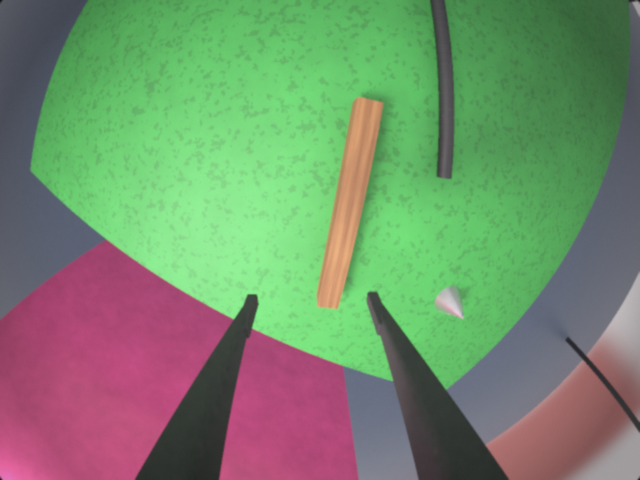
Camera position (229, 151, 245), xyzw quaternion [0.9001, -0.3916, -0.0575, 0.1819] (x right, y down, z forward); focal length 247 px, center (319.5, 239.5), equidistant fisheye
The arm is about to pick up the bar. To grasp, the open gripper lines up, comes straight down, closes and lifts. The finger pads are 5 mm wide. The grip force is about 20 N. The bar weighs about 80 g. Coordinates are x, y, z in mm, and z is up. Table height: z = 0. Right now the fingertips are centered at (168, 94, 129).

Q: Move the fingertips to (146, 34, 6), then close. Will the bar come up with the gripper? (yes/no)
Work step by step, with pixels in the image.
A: Open fingertips: (308, 277) and (364, 275)
Their height above the table: 6 mm
Way in: clear.
The fingers overlap it by 20 mm from their tips.
Width at the pads: 23 mm
Once gripped, the pads press on it about 5° from head-on.
Weight: about 80 g
Center of mass: (346, 210), 79 mm horizontally from the middle of where it's gripped
The pads can hold that.
Answer: yes

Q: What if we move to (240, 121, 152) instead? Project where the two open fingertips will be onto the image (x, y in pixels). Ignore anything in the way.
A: (305, 179) and (454, 184)

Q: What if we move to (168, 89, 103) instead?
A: (270, 280) and (363, 278)

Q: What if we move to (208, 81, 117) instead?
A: (320, 259) and (421, 256)

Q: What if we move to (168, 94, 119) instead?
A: (261, 290) and (363, 288)
